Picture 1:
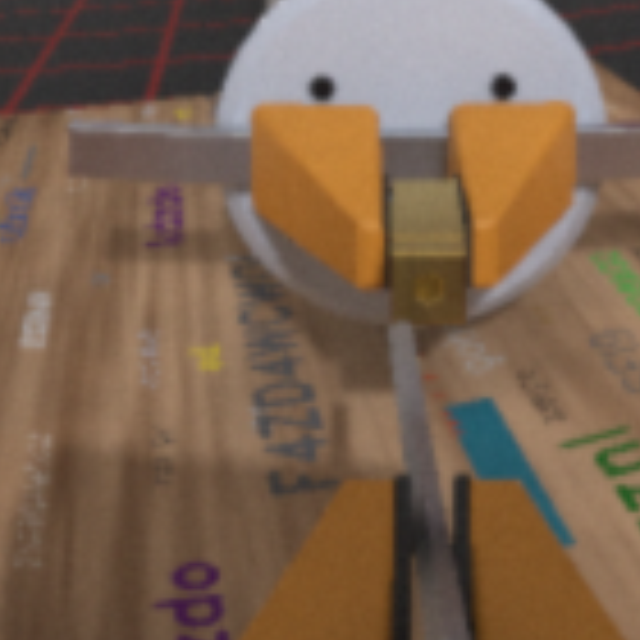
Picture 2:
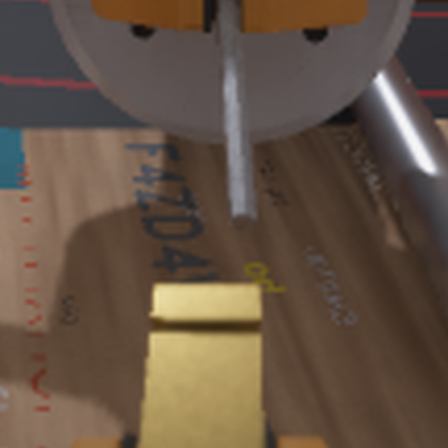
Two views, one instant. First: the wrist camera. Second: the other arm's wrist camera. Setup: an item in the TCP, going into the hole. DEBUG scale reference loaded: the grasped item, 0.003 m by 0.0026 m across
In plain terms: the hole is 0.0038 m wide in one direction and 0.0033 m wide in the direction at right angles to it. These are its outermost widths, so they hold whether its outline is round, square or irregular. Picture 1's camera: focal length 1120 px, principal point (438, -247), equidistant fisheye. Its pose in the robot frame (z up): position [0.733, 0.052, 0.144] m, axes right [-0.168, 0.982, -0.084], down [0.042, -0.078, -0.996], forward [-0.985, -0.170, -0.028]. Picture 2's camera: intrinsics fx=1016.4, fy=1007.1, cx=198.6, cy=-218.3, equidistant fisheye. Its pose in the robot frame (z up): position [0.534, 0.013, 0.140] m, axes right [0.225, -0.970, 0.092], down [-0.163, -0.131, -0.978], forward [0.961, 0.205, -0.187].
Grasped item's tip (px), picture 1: (400, 331)
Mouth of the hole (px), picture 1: (428, 289)
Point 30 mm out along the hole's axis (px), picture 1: (434, 396)
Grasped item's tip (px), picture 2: (243, 222)
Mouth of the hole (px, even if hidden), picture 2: (207, 318)
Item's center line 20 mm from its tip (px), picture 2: (234, 104)
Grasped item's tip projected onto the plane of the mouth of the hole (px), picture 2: (243, 317)
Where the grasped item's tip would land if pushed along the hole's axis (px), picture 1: (401, 287)
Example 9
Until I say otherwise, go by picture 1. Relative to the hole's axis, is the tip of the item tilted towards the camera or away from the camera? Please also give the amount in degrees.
4.4° away
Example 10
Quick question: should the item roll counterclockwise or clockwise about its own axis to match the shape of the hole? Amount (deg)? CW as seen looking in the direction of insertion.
Hard to tell from this view: somewhere between 18.0° clockwise and 30.0° counterclockwise. A closer look or another angle would help.
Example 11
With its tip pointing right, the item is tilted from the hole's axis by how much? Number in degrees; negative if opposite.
-3.0
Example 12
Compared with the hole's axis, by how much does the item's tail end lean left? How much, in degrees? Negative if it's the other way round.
-3.0
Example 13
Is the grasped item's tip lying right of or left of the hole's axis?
Left
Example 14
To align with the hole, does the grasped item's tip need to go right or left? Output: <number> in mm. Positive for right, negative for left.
+3.4
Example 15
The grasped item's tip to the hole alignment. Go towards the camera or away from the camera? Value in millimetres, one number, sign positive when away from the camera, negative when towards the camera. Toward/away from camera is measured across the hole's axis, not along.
+0.3
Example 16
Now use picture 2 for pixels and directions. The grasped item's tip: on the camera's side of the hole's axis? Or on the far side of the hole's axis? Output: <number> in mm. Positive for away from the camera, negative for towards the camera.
-0.2
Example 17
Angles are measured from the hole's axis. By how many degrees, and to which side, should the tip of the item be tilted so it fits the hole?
2.9° to the left
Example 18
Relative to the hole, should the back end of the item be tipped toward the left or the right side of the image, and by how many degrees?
Toward the right side, 2.9 degrees
